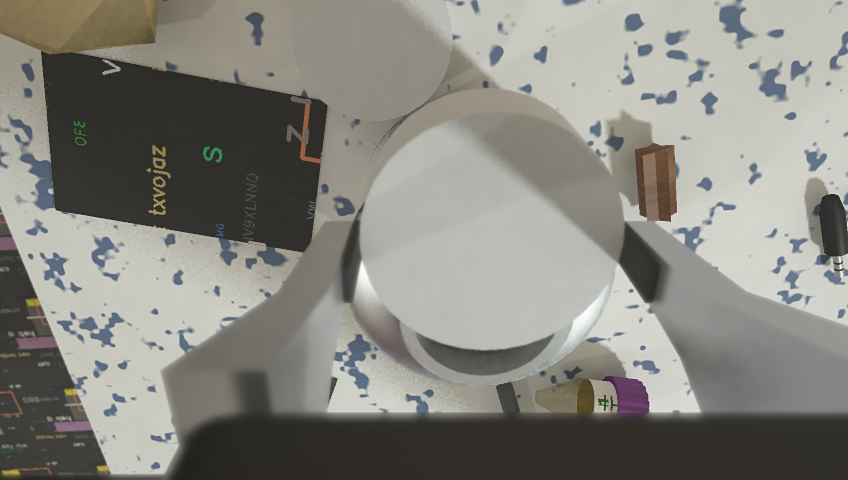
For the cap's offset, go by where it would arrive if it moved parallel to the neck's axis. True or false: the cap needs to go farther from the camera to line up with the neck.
True
